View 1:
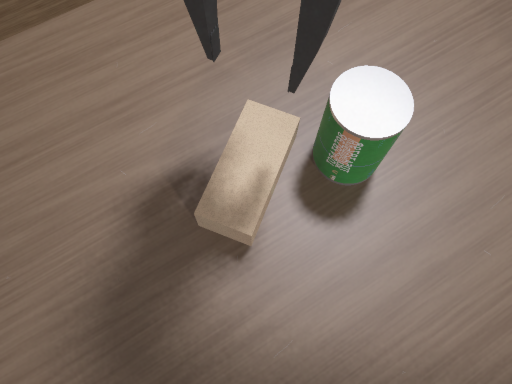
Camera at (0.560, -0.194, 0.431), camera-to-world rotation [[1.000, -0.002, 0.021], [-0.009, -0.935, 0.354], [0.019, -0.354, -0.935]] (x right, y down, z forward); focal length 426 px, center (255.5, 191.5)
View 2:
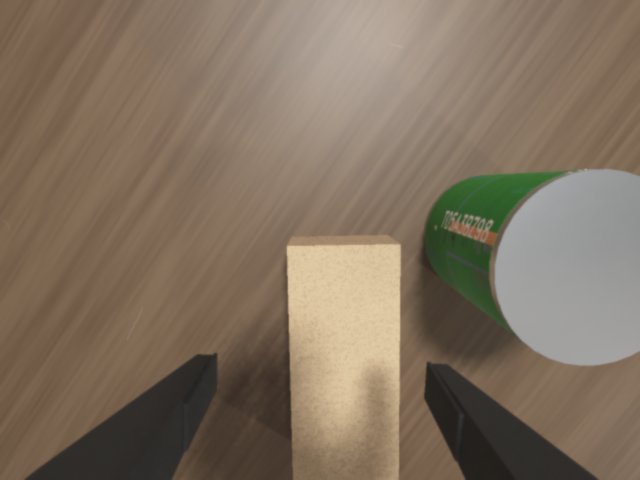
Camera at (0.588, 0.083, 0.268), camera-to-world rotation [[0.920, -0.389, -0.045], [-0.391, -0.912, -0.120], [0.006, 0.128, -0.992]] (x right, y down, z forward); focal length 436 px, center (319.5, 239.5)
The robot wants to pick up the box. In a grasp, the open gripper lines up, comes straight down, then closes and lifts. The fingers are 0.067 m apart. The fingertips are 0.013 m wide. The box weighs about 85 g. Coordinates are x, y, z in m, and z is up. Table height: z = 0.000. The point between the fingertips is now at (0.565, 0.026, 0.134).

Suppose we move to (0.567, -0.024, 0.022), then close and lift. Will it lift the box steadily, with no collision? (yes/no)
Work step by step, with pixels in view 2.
Open fingertips: (299, 363) and (412, 367)
Their height above the table: 0.022 m
Way in: a finger hits the box at (295, 387).
Answer: no

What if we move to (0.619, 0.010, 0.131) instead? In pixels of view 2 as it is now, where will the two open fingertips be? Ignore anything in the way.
(391, 349) and (595, 358)

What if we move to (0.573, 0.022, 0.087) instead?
(263, 326) and (419, 332)
